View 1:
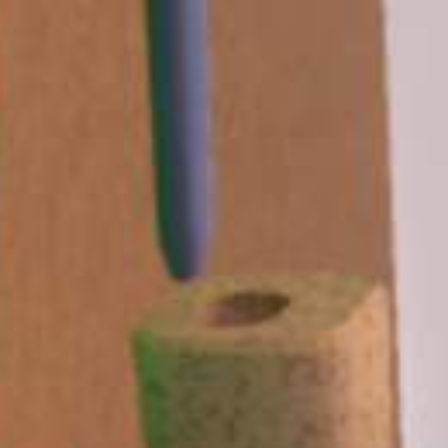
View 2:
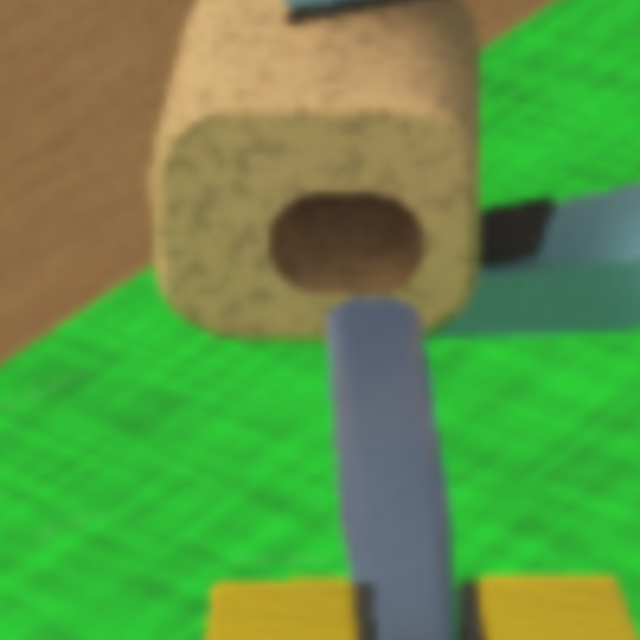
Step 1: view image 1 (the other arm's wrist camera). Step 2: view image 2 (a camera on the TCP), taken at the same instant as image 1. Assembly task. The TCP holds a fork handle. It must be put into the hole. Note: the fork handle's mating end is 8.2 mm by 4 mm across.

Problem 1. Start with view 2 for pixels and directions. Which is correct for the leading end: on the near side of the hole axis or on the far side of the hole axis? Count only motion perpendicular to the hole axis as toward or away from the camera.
Far side

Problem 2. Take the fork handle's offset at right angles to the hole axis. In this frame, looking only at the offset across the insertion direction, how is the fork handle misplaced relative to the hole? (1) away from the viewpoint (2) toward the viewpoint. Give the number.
1

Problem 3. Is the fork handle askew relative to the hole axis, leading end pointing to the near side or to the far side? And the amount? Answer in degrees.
Far side, 5 degrees

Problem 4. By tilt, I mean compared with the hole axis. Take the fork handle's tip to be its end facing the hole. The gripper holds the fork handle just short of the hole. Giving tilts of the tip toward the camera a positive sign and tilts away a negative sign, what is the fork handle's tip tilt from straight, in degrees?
-5°

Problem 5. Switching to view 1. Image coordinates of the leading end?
[186, 274]

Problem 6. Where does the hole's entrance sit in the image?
[239, 308]

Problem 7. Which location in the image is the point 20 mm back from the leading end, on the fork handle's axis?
[177, 60]

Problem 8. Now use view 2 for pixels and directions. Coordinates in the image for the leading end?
[372, 309]

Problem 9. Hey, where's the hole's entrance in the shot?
[346, 244]

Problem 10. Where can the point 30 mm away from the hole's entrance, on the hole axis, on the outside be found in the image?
[333, 389]

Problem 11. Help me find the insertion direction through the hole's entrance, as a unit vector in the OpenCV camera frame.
[0.05, -0.49, 0.87]

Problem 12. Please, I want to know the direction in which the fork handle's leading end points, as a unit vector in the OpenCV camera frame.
[-0.01, -0.42, 0.91]

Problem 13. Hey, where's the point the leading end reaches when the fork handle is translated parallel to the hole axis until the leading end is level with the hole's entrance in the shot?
[373, 291]

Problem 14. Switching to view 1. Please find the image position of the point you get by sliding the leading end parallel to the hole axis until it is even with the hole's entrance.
[190, 313]
